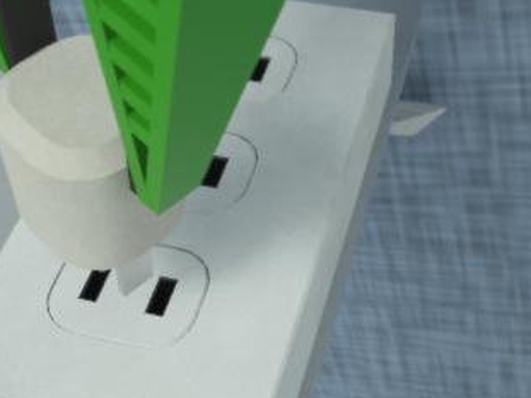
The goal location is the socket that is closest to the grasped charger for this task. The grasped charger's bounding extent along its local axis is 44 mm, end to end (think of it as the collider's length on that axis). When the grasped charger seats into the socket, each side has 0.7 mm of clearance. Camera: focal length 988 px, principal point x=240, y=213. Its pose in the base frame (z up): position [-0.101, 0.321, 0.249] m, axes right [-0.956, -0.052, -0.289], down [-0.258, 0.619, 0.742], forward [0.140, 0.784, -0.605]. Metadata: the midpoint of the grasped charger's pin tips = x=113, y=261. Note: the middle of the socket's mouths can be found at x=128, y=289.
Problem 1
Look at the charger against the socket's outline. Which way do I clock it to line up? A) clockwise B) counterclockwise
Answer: B

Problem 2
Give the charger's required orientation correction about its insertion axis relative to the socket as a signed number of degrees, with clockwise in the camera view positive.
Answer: -30°

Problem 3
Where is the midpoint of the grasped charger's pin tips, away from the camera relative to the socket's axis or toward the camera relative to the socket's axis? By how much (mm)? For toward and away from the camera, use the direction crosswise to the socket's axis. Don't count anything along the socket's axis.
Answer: Away, 1 mm

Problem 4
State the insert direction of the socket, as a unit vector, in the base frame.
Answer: [-0.12, 0.99, 0.00]

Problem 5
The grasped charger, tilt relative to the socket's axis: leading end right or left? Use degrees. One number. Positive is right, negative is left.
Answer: -3

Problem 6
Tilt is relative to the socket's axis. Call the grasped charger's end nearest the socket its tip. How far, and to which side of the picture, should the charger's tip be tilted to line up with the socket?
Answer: 3° to the right

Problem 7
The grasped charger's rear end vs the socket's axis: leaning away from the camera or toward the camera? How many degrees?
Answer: Toward, 7°

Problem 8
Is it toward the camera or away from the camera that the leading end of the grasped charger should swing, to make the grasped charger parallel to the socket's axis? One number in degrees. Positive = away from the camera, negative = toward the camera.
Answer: -7

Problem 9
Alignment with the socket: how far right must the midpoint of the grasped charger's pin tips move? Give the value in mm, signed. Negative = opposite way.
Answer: +1

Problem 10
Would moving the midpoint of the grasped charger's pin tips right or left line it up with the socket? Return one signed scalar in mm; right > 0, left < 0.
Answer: +1

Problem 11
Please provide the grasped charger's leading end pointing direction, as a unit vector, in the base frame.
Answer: [-0.02, 1.00, -0.07]
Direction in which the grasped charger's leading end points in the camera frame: [-0.01, 0.57, 0.82]
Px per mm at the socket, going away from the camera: 4.4
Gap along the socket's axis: 8 mm
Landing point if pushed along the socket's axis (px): x=120, y=288
